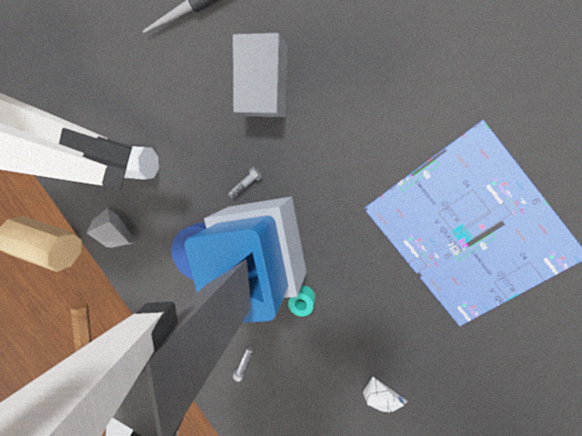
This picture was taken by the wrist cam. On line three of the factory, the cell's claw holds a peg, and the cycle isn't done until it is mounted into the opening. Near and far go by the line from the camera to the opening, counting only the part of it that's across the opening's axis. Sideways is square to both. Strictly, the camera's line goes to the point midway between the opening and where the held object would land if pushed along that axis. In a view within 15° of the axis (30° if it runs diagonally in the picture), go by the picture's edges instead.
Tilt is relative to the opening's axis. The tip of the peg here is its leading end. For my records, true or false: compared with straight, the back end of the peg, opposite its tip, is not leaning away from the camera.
True

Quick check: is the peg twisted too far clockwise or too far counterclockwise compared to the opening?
clockwise

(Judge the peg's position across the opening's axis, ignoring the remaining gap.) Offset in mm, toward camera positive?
-4.0 mm

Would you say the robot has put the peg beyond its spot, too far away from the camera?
Yes

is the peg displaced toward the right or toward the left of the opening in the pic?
toward the left

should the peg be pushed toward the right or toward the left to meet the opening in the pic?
toward the right

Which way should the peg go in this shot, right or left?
It should go right.
